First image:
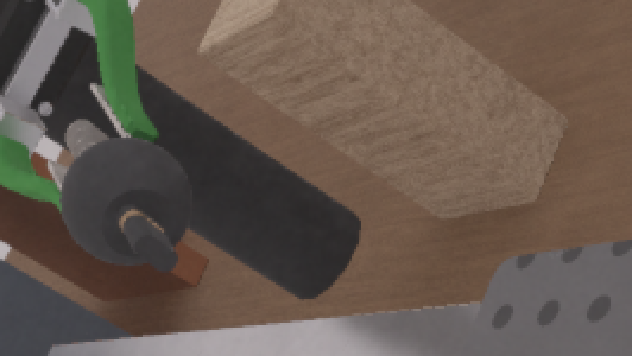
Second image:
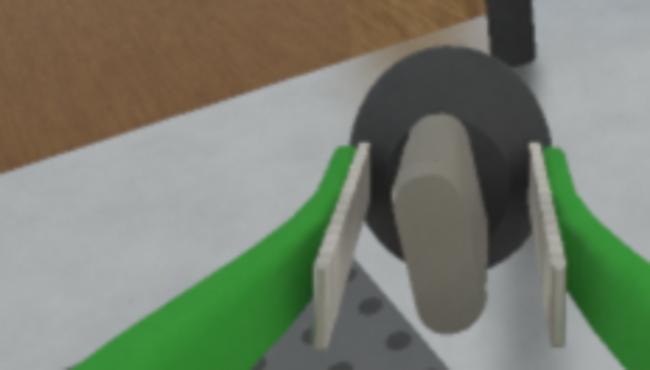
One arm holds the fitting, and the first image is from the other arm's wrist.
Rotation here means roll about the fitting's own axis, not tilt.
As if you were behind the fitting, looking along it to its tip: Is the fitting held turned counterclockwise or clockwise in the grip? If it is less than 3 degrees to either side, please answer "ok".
counterclockwise

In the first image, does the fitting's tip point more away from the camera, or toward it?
toward

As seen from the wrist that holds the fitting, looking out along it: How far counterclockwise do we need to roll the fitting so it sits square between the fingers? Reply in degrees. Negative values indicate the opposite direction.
-14

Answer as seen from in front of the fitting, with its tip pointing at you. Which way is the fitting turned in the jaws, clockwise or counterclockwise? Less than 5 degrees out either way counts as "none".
clockwise
